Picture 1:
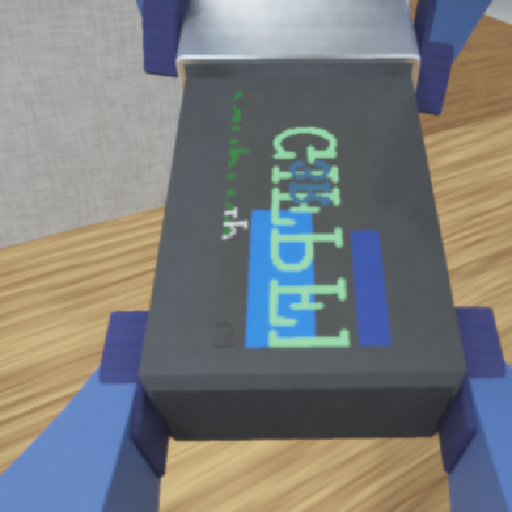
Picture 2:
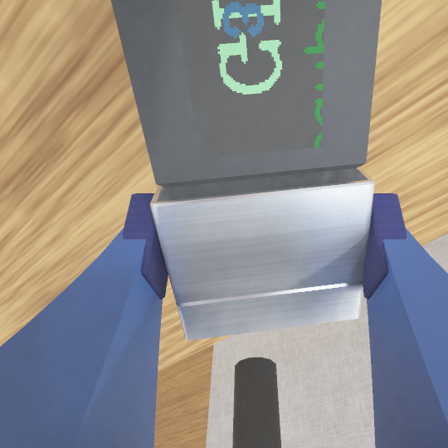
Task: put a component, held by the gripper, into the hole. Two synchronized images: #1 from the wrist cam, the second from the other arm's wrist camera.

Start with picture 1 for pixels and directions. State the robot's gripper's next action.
It's lined up and straight, so push it straight in.
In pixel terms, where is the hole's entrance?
(299, 113)
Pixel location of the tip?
(299, 119)
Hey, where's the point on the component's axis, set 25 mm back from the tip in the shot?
(301, 219)
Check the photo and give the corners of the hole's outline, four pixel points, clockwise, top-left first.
(183, 64), (413, 63), (398, 155), (201, 156)
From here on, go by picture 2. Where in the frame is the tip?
(258, 165)
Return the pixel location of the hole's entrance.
(259, 173)
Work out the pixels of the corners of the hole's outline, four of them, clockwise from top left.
(168, 168), (339, 152), (368, 179), (156, 201)
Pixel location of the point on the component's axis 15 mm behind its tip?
(252, 82)
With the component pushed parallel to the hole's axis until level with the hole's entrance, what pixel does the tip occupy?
(259, 173)
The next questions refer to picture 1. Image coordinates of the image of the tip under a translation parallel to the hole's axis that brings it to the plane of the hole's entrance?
(299, 113)
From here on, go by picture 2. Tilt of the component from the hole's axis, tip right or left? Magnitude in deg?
0°
